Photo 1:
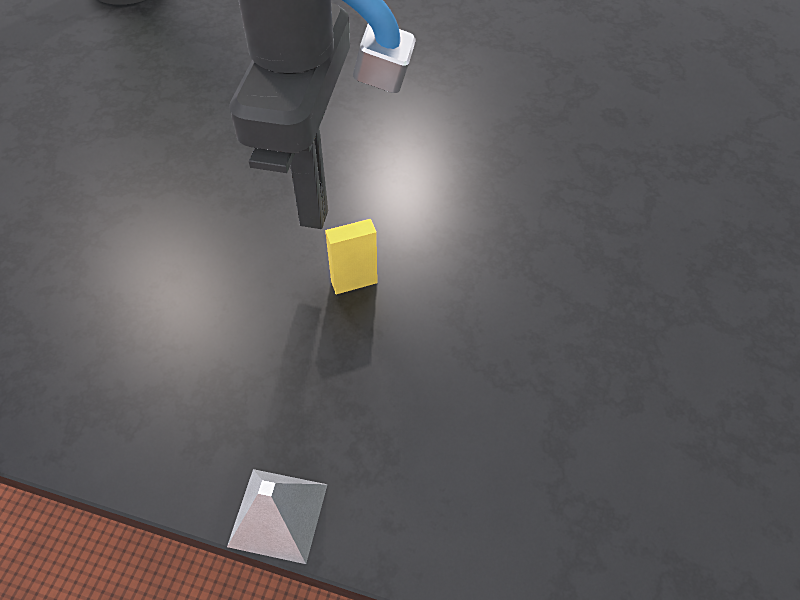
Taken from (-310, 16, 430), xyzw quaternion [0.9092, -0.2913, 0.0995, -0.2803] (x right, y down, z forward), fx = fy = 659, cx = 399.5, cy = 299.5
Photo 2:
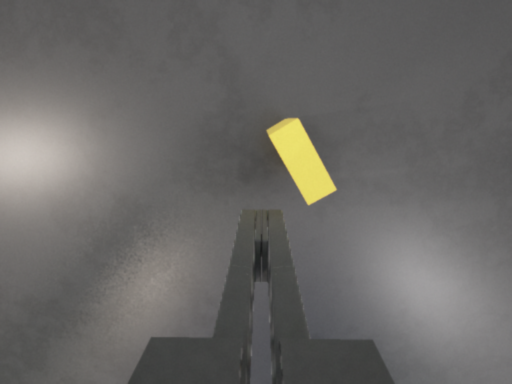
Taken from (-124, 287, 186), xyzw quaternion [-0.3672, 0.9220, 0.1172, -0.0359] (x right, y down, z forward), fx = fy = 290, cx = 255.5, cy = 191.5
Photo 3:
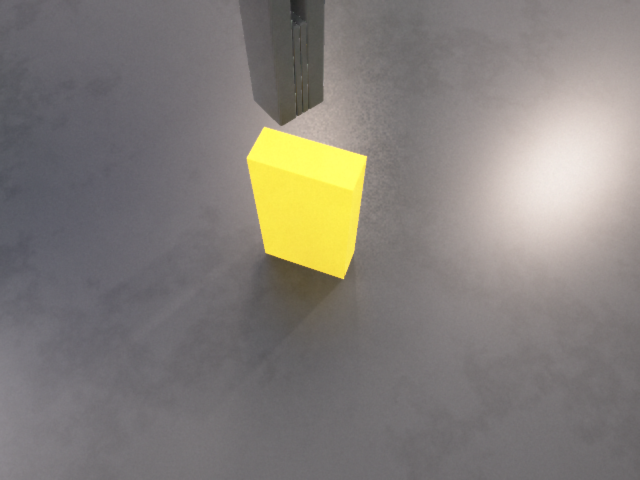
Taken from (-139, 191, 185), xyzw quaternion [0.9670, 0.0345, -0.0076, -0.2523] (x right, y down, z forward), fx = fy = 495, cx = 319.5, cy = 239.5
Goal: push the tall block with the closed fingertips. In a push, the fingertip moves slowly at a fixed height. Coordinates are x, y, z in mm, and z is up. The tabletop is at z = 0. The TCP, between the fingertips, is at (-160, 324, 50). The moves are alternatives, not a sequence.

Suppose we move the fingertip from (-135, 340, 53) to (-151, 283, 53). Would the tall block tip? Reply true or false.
true

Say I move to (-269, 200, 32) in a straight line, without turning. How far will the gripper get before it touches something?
All the way

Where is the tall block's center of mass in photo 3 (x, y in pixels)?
(308, 212)

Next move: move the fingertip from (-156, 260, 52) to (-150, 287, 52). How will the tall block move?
It starts to tip over.

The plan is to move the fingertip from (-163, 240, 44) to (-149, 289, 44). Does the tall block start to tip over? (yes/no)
yes

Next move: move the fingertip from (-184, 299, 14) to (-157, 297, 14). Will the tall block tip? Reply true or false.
false

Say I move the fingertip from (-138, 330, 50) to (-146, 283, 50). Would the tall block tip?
Yes.
